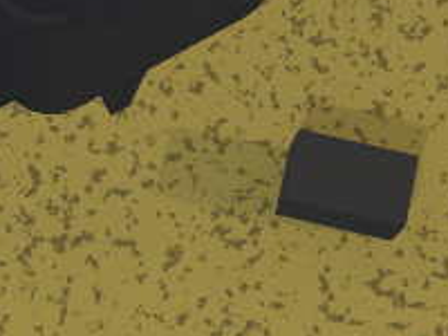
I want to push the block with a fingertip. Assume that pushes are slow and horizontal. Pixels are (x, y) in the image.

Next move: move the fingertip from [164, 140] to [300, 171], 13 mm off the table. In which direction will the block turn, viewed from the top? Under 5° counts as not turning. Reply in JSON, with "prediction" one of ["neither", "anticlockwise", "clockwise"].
{"prediction": "neither"}
